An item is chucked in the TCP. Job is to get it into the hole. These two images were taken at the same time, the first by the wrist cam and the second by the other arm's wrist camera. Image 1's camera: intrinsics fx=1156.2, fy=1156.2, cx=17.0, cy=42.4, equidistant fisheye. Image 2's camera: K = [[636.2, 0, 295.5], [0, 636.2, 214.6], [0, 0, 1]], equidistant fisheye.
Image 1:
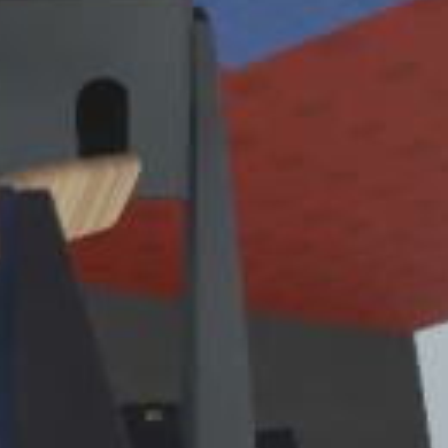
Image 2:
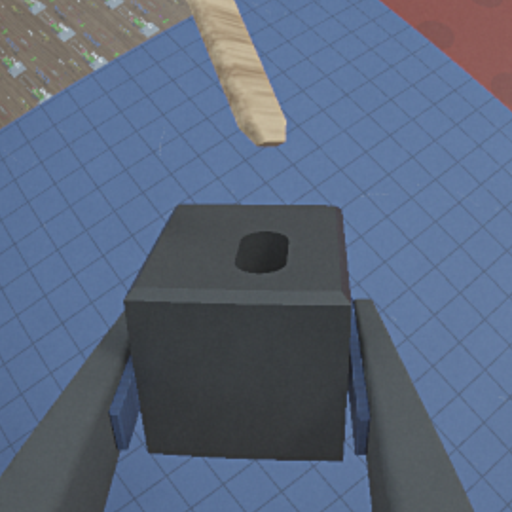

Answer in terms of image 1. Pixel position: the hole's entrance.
(103, 124)
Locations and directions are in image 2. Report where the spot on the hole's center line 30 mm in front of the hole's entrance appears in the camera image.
(259, 101)
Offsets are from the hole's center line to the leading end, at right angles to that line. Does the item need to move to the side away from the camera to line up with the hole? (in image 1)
No
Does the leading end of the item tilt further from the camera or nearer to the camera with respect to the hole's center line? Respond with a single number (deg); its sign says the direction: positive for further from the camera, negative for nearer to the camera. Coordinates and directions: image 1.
29
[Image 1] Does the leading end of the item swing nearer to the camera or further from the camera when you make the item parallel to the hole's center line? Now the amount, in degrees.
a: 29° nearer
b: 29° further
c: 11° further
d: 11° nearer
a
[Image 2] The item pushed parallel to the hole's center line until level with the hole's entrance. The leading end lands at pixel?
(273, 253)
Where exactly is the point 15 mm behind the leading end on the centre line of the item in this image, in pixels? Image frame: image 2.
(241, 72)
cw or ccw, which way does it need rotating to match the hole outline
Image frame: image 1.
ccw
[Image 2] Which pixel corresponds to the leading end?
(271, 144)
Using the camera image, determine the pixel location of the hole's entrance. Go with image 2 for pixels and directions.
(262, 251)
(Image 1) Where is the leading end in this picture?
(124, 188)
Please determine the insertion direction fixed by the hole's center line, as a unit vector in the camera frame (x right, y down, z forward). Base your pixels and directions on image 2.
[0.00, 0.93, 0.37]
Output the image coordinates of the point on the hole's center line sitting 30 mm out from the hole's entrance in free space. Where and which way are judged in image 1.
(115, 206)
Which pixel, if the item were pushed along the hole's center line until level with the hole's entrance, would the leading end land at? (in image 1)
(114, 130)
